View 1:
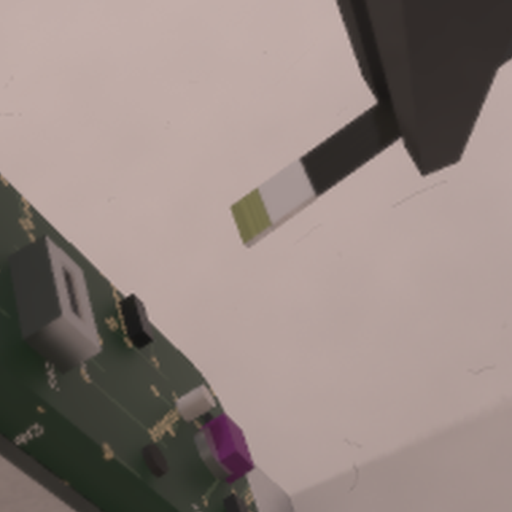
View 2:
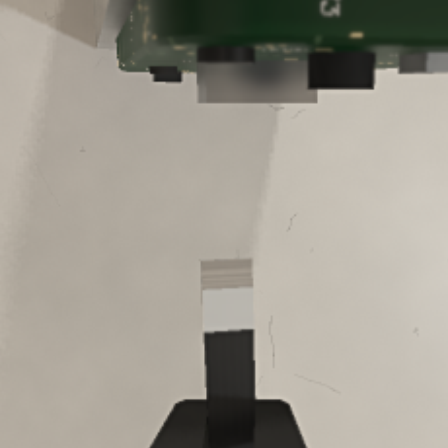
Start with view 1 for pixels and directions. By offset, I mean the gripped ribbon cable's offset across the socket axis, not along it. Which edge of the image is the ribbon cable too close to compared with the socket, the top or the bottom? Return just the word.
bottom

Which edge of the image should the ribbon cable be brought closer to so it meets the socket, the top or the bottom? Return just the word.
top

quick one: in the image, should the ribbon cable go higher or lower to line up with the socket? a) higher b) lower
a

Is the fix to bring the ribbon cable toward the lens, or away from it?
Away from the lens, 2.1 mm.

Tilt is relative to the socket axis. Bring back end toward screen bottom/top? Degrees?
Toward screen bottom, 4°

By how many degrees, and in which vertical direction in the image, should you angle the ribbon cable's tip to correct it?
4° up

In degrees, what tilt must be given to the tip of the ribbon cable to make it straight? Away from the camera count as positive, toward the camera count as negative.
-4°
